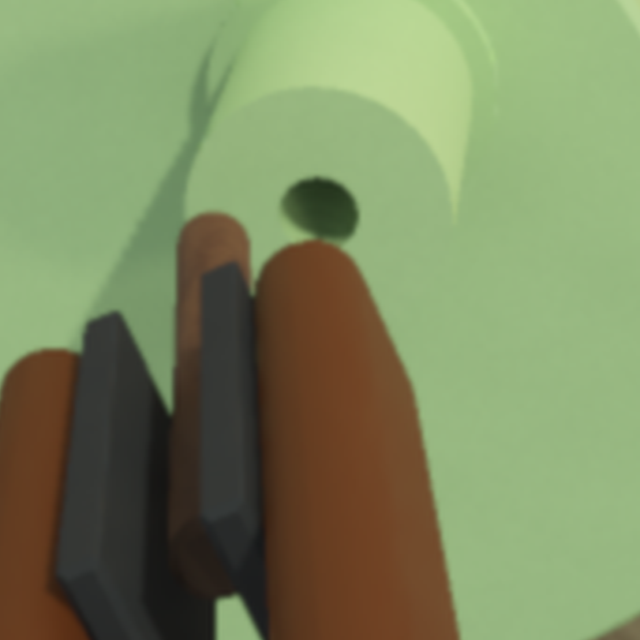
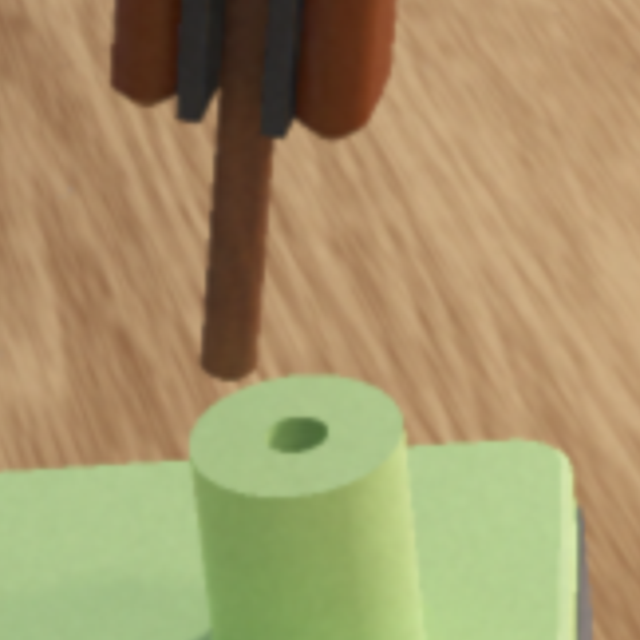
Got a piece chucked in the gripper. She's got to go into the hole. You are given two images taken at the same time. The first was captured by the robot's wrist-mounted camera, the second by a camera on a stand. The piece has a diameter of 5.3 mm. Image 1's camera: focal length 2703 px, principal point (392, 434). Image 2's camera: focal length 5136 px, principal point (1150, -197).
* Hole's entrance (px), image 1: (318, 214)
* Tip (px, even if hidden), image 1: (213, 243)
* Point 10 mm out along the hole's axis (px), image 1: (303, 269)
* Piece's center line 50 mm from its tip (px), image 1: (215, 545)
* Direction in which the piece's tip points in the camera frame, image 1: [-0.06, -0.40, 0.92]
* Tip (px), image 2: (228, 369)
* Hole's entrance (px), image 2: (296, 434)
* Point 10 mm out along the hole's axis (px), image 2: (286, 343)
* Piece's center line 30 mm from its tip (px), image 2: (248, 94)
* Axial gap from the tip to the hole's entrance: 5.2 mm
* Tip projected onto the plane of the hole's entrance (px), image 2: (233, 416)
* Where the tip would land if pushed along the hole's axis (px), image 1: (223, 215)
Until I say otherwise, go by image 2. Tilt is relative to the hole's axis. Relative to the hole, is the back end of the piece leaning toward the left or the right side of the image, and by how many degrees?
Toward the right side, 9 degrees
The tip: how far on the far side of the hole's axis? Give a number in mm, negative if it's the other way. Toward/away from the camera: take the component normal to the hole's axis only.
4.4
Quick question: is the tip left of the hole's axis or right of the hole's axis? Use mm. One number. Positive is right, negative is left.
-5.5
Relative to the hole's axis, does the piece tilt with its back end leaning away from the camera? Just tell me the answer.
No
